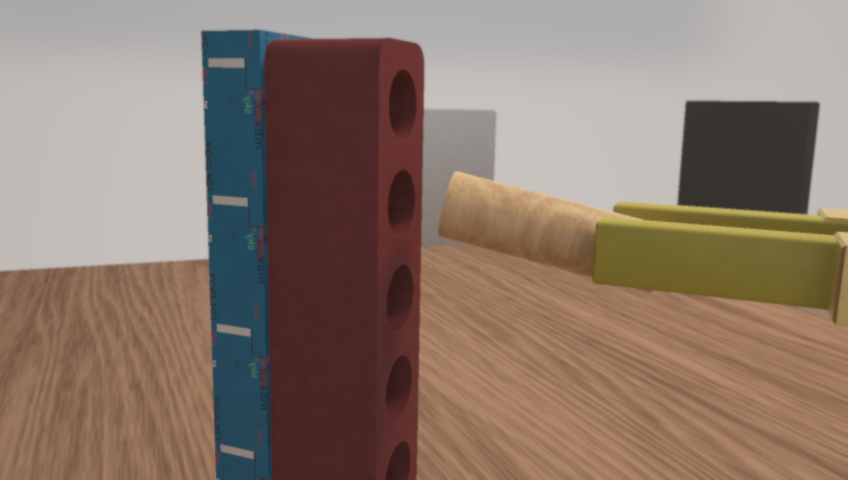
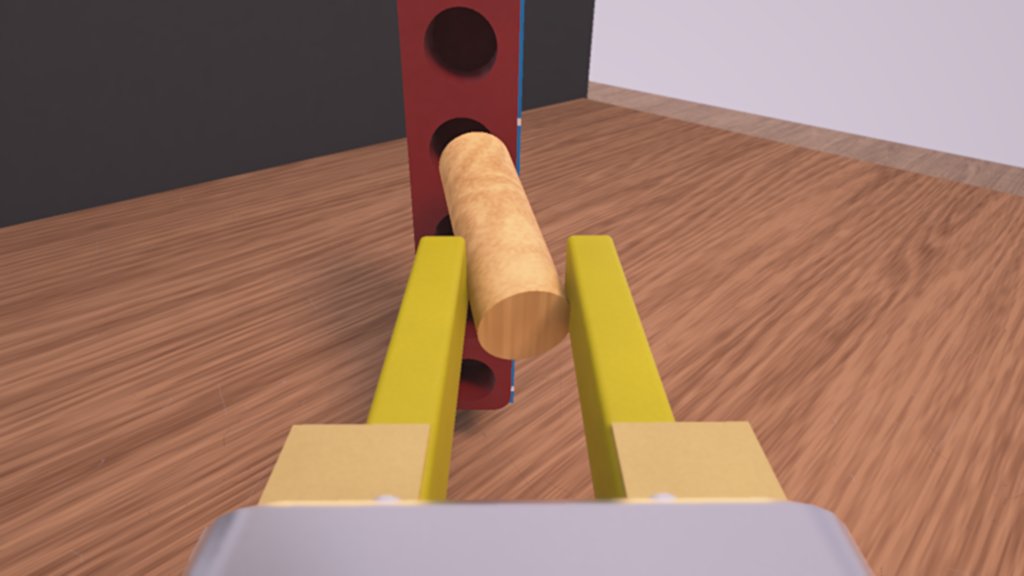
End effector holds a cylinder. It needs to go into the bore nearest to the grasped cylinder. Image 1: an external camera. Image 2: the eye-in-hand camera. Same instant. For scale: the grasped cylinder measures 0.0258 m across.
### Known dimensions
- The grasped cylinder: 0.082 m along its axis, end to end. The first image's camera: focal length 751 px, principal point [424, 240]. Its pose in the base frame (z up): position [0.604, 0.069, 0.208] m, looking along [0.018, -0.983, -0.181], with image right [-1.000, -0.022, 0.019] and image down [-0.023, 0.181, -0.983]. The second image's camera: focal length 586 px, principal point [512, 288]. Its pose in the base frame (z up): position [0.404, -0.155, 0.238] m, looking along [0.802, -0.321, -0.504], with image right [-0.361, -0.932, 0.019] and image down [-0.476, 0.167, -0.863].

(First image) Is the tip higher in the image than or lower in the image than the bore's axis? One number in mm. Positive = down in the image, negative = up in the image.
-1.1
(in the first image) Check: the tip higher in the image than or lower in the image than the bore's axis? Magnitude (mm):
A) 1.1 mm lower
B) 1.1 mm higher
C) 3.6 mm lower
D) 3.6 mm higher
B
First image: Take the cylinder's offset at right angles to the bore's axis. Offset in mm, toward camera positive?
-5.3 mm
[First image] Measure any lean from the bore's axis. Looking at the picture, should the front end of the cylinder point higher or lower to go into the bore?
lower
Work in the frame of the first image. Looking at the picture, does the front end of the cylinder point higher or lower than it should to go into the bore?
higher
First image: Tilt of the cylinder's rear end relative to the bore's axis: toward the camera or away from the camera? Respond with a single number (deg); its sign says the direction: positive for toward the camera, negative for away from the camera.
-14
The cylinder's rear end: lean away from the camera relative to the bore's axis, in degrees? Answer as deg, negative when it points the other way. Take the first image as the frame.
14
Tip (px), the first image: [447, 203]
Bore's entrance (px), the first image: [401, 203]
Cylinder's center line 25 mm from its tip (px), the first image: [510, 220]
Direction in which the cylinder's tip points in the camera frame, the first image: [-0.96, -0.26, 0.12]
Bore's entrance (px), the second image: [463, 151]
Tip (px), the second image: [474, 164]
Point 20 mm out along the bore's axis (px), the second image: [459, 168]
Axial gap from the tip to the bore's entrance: 16.8 mm
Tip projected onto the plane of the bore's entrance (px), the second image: [476, 150]
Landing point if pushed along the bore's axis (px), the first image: [407, 200]
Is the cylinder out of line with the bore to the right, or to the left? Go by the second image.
right
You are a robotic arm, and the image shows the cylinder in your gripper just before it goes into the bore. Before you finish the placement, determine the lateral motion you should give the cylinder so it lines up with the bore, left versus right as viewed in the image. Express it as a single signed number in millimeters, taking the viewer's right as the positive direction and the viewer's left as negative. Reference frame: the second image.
-5.2 mm
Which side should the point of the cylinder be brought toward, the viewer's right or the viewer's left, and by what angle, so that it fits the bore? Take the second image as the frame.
The viewer's right, 14°
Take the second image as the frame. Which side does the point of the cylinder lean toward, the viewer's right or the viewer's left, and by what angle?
The viewer's left, 14°
